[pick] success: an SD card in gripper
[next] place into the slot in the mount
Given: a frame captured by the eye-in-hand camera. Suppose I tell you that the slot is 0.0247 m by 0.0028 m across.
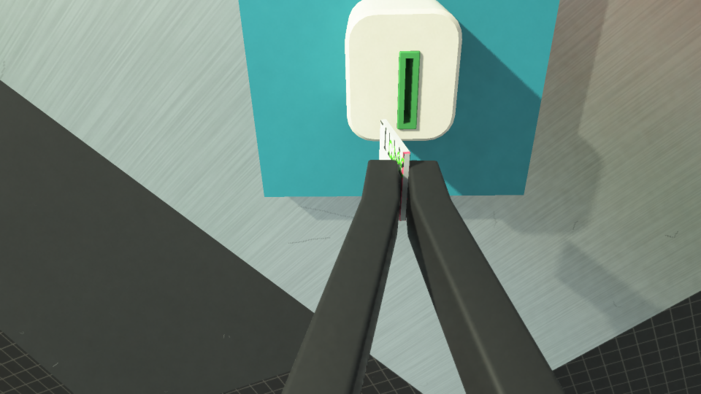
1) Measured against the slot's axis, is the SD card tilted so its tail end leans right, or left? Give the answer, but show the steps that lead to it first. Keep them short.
Leading end at [382, 150]
30 mm back along its center line: [403, 185]
If it were straight, that would be at [385, 188]
The difference has a component of 18.3 px right
At about 3.16 px/mm, that's 18.3 / 3.16 = 5.8 mm
Its tail end leans asin(5.8 / 30) = 11° that way, so its leading end points left
Answer: right
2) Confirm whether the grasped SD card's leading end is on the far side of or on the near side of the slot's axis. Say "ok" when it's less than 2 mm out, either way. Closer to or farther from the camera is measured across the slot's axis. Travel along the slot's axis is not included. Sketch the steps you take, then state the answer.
Leading end at [382, 150], slot at [408, 92]
Gap along the axis ≈ 8.9 mm
Pushed straight in, it lands at [381, 140]
Its miss has a component of 42.9 px to the far side
Scale that way ≈ 2.49 px/mm
Offset = 42.9 / 2.49 = 17.2 mm
Answer: far side
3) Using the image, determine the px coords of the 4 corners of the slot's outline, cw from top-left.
[405, 58], [413, 58], [410, 123], [403, 123]
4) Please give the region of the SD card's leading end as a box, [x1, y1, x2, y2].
[378, 119, 386, 179]
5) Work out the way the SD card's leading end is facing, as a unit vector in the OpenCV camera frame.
[-0.17, -0.47, 0.87]
